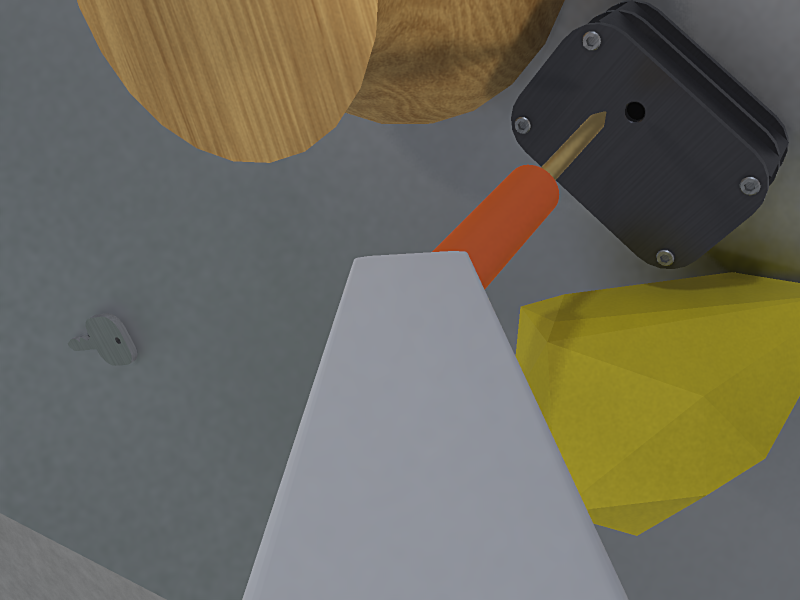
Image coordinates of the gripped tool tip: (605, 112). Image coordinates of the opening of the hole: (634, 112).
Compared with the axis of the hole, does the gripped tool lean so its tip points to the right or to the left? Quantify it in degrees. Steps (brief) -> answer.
Tip at (605, 112)
50 mm back along its center line: (509, 215)
If it were straight, that would be at (512, 195)
The difference has a component of 1.8 px to the left
At about 5.29 px/mm, that's 1.8 / 5.29 = 0.3 mm
Its tail end leans asin(0.3 / 50) = 0° that way
Answer: 0°

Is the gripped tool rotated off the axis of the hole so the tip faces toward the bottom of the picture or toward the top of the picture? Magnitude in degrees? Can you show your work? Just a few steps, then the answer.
Tip at (605, 112)
50 mm back along its center line: (509, 215)
If it were straight, that would be at (512, 195)
The difference has a component of 21.2 px toward the bottom of the picture
At about 5.09 px/mm, that's 21.2 / 5.09 = 4.2 mm
Its tail end leans asin(4.2 / 50) = 5° that way, so its tip points toward the top of the picture
Answer: Up, 5°

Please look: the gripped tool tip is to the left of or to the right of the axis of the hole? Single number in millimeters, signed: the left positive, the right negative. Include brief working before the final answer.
Tip at (605, 112), hole at (634, 112)
Gap along the axis ≈ 11.4 mm
Pushed straight in, it lands at (621, 98)
Its miss has a component of 15.3 px to the left
Scale that way ≈ 4.29 px/mm
Offset = 15.3 / 4.29 = 3.6 mm
Answer: 3.6

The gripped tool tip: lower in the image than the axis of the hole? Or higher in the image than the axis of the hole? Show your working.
Tip at (605, 112), hole at (634, 112)
Gap along the axis ≈ 11.4 mm
Pushed straight in, it lands at (621, 98)
Its miss has a component of 11.8 px toward the top of the picture
Scale that way ≈ 4.25 px/mm
Offset = 11.8 / 4.25 = 2.8 mm
Answer: Higher

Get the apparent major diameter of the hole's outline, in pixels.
20 px

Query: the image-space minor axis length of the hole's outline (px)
20 px

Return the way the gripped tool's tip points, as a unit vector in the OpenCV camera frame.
[0.52, -0.53, 0.67]

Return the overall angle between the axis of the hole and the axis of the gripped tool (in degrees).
5°
